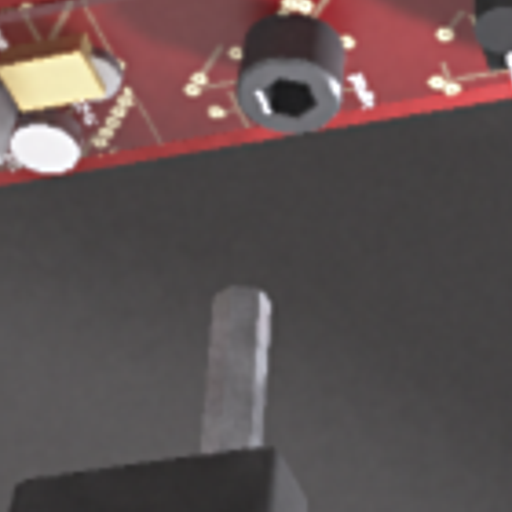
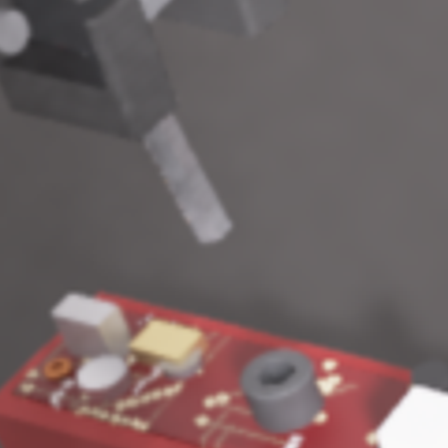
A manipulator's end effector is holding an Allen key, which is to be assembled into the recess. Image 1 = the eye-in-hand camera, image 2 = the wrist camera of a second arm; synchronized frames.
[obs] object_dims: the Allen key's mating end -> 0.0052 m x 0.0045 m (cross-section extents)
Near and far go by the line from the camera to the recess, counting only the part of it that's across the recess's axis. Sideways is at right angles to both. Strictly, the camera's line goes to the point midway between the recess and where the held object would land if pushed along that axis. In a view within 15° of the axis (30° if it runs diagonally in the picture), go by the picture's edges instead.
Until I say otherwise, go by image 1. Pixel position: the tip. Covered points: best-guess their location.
(242, 297)

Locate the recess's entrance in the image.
(288, 99)

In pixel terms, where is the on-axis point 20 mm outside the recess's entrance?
(268, 249)

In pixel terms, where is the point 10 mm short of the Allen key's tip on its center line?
(235, 394)

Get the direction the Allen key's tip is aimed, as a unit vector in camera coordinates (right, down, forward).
[-0.02, -0.81, 0.58]

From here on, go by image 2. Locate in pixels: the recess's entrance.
(275, 372)

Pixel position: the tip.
(213, 230)

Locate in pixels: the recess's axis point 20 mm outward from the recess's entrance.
(235, 266)

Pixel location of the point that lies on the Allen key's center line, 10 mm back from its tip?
(185, 178)

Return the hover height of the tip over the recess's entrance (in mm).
25.6

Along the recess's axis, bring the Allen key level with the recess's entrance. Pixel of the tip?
(266, 368)

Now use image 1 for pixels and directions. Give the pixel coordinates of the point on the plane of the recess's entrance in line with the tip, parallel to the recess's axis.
(269, 100)

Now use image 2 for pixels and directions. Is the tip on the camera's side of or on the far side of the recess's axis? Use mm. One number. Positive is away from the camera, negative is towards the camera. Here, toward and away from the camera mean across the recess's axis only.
+1.6

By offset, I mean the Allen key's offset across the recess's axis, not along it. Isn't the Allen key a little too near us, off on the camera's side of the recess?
No

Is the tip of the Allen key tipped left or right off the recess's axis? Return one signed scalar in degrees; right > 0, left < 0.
+6

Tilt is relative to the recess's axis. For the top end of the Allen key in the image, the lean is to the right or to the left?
left

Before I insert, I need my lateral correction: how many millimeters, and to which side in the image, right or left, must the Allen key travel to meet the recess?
1.0 mm, right

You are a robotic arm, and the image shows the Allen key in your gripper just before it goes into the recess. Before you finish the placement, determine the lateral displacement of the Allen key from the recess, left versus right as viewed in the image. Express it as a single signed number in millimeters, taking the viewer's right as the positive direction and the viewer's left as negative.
-1.0 mm

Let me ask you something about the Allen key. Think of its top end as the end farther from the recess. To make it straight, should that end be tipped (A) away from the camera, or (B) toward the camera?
A

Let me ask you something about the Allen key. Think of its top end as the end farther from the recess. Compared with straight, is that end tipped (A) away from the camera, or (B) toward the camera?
B
